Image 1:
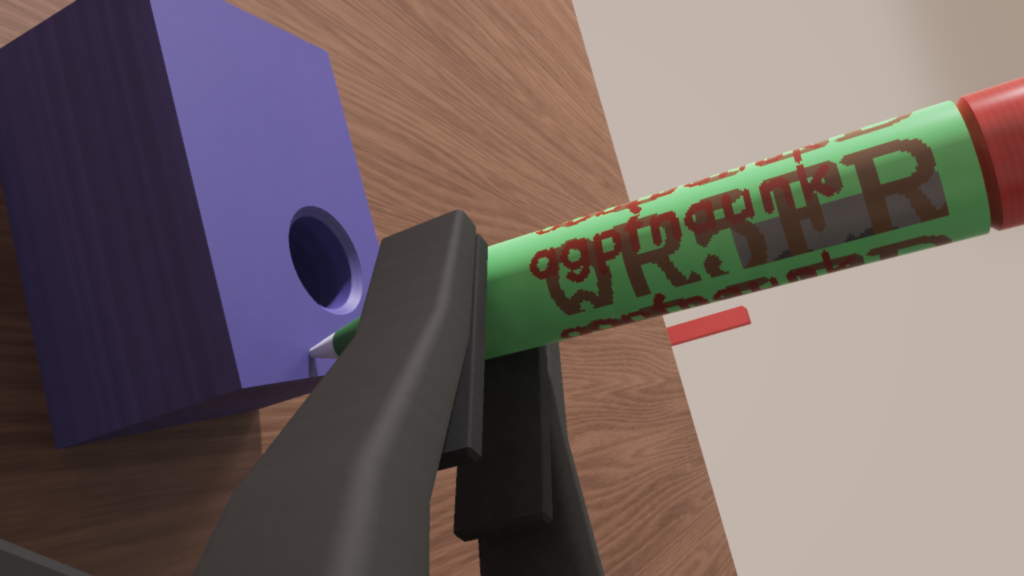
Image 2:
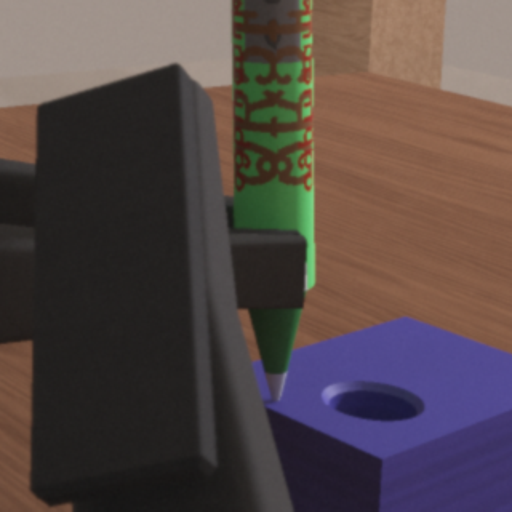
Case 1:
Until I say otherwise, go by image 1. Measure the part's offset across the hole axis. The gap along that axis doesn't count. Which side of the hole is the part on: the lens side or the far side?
the lens side
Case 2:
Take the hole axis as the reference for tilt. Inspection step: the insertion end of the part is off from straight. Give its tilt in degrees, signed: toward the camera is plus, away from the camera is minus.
-3°
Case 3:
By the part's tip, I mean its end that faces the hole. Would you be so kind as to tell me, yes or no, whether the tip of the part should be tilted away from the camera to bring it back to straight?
No
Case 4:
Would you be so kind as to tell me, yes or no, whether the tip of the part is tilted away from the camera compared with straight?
Yes
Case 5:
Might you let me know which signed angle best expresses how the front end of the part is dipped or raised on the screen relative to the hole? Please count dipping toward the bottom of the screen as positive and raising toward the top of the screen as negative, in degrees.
-2°
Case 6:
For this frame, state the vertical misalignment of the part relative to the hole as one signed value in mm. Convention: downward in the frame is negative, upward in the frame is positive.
-11.9 mm
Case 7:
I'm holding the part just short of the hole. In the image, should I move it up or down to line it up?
up
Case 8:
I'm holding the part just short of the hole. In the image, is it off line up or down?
down
